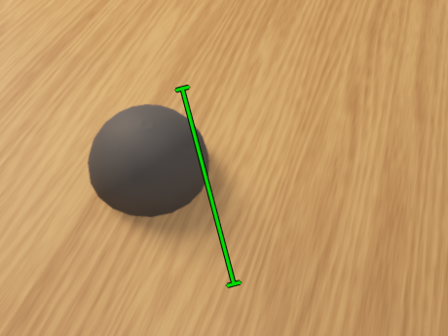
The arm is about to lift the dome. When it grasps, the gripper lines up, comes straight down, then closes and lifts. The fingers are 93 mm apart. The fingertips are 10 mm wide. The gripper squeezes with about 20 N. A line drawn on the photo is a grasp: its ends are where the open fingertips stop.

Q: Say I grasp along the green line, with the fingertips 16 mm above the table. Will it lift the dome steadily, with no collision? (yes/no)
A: no
